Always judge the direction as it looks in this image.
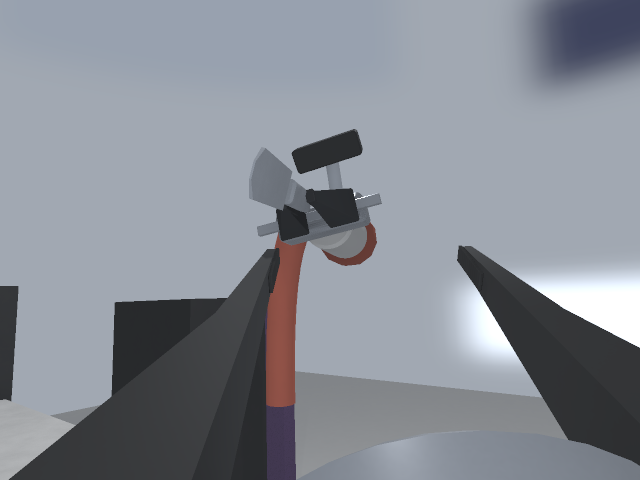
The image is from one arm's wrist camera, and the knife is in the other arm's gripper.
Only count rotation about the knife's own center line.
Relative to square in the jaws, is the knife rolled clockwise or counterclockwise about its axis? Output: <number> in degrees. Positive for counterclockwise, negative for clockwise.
-28
